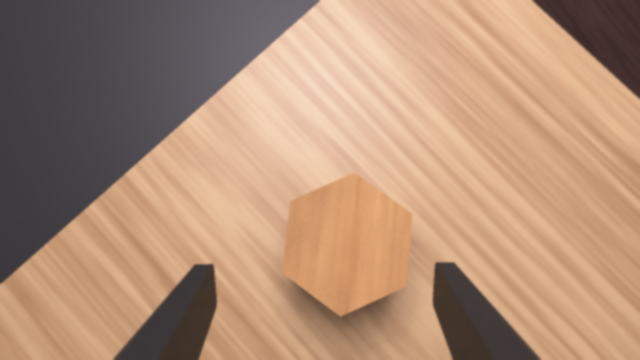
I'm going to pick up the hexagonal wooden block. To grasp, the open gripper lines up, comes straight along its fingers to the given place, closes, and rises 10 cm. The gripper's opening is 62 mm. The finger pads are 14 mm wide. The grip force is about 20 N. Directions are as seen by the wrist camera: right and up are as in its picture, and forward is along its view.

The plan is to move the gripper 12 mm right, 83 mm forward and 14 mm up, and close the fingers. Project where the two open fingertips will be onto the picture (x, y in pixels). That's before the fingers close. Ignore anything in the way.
(282, 213) and (416, 212)

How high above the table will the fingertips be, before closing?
24 mm

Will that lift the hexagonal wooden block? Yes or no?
Yes

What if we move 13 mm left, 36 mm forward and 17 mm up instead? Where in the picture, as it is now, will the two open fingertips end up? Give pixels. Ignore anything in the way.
(202, 215) and (372, 213)

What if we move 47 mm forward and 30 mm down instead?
(242, 334) and (403, 333)
